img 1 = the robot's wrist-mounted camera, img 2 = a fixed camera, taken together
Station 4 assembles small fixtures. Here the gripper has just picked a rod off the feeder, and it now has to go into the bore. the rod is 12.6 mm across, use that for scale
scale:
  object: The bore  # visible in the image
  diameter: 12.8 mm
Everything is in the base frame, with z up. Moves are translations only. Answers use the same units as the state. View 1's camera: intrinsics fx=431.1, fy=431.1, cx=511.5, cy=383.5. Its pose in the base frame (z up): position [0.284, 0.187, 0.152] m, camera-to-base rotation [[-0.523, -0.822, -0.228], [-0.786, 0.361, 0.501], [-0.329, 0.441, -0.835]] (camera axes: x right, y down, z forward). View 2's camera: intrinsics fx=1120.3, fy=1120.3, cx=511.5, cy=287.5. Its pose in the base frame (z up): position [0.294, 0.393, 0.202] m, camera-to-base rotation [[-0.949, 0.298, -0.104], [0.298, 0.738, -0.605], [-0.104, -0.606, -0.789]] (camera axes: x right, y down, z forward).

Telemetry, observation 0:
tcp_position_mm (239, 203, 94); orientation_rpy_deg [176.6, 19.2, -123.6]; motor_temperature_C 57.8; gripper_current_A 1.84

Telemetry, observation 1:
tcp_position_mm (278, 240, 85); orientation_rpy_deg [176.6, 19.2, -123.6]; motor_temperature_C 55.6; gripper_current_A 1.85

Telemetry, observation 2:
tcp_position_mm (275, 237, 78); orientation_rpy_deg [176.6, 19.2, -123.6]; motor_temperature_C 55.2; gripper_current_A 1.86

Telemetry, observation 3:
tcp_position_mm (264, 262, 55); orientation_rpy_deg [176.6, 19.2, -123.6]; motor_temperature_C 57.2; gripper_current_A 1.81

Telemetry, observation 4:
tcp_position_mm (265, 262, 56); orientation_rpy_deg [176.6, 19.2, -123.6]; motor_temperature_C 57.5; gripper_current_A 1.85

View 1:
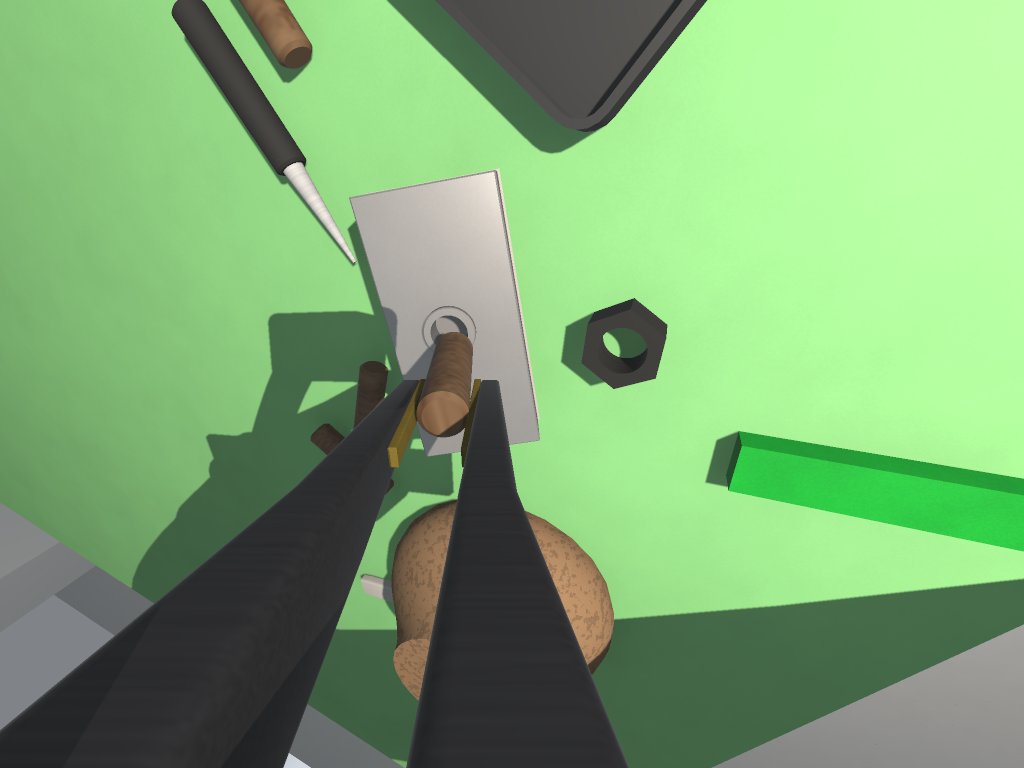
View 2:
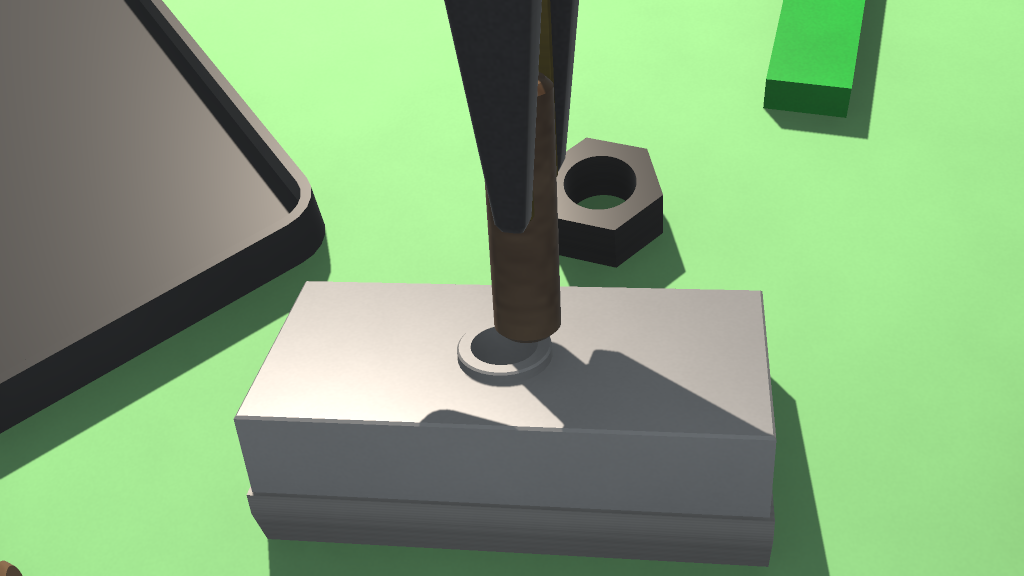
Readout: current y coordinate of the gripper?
262 mm
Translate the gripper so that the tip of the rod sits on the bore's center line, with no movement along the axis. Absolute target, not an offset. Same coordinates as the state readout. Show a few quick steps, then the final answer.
Now at (265, 262, 56)
Move by (5, -1, 0)
x: 265 + 5 = 270
y: 262 - 1 = 261
z: 56 + 0 = 56
=> (270, 261, 56)
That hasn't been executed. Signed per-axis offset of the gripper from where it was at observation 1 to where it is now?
(-13, 22, -29)
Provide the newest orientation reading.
[176.6, 19.2, -123.6]
